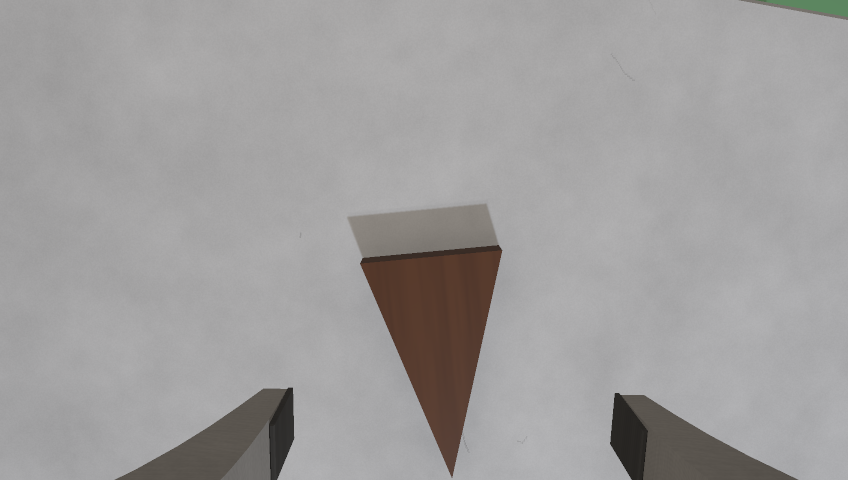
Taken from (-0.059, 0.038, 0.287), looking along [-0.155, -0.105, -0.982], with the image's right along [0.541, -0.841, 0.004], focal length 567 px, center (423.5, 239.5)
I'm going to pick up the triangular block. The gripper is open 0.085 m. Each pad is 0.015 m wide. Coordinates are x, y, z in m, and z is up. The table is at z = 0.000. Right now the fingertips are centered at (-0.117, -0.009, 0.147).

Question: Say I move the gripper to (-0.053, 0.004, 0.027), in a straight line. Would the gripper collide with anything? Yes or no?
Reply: No

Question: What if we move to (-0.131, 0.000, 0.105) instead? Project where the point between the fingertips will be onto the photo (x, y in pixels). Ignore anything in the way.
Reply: (400, 372)

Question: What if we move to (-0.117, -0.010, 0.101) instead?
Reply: (446, 351)

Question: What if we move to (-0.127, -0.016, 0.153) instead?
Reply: (453, 469)

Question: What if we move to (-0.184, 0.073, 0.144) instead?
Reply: (69, 450)

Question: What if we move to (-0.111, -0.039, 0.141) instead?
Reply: (549, 440)

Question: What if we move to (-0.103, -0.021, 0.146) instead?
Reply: (516, 395)

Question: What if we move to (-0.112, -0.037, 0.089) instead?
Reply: (514, 364)
